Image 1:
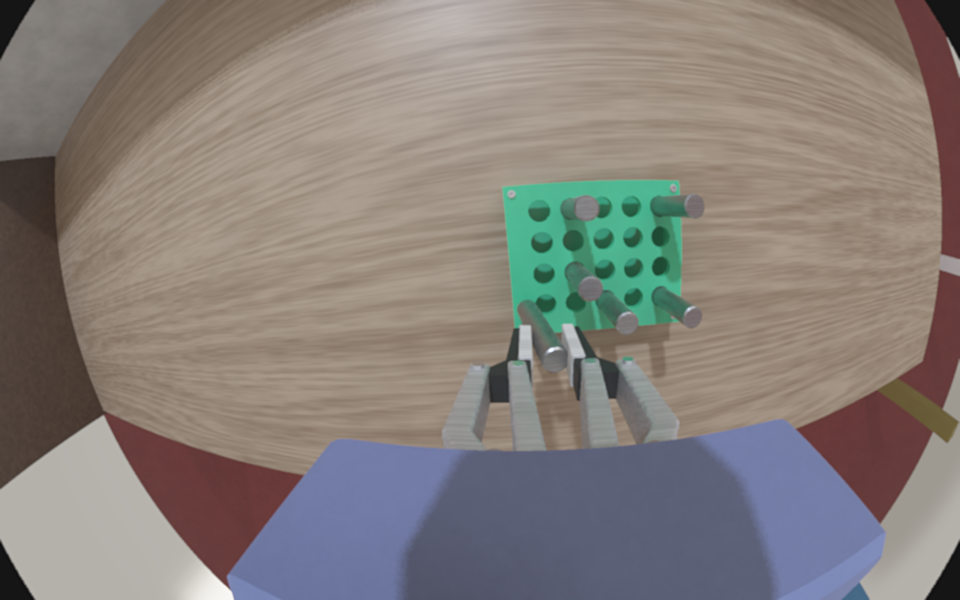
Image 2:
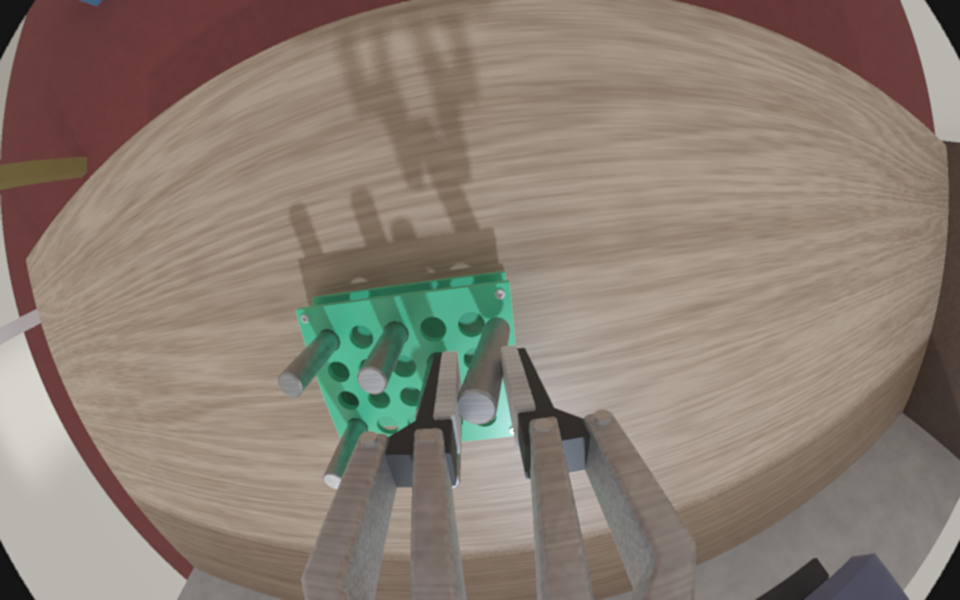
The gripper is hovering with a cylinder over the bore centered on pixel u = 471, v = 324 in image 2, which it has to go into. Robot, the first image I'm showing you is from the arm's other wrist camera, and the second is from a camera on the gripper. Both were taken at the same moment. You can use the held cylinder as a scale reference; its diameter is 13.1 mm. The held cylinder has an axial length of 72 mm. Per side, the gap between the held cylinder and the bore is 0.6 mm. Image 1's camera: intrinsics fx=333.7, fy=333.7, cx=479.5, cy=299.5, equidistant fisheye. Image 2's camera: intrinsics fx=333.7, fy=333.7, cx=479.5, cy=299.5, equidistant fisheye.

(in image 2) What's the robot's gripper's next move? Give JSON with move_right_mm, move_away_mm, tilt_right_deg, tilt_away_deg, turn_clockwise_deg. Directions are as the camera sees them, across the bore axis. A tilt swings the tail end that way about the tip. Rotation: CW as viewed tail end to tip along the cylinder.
{"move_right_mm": -13.0, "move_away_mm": -0.2, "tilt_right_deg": 9, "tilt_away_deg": 3, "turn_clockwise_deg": 0}
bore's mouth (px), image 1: [545, 304]
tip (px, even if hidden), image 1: [526, 308]
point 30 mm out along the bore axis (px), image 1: [549, 318]
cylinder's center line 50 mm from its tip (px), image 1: [545, 341]
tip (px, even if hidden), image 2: [497, 329]
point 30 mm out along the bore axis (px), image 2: [471, 350]
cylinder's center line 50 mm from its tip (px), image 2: [484, 376]
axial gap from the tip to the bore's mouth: 0.0087 m
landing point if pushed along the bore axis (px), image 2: [496, 322]
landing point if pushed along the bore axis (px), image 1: [526, 305]
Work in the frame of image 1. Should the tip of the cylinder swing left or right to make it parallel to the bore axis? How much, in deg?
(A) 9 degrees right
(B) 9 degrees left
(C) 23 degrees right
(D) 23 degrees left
A
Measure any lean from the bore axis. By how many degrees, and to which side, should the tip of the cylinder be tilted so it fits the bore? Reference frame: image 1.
9° to the right
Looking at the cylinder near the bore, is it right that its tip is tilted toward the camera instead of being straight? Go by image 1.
Yes
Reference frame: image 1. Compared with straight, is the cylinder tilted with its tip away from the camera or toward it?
It's tilted with its tip toward the camera.
